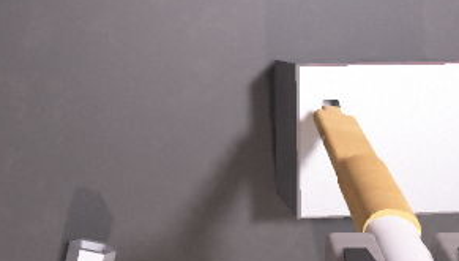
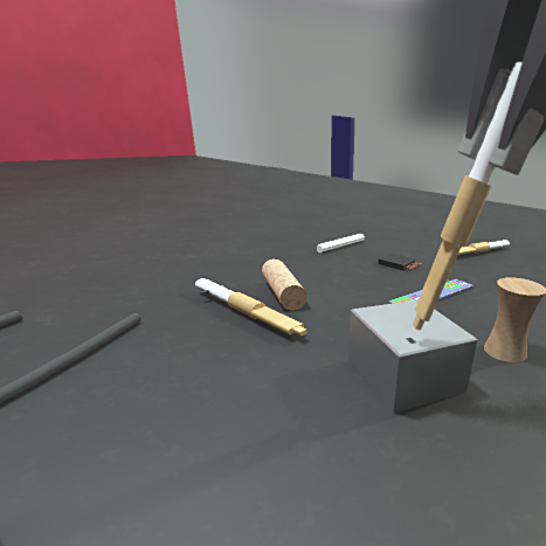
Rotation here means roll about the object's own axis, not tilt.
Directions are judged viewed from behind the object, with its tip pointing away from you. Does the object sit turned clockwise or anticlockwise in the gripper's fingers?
clockwise

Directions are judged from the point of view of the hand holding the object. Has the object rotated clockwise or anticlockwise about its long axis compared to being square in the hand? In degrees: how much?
clockwise, 12°
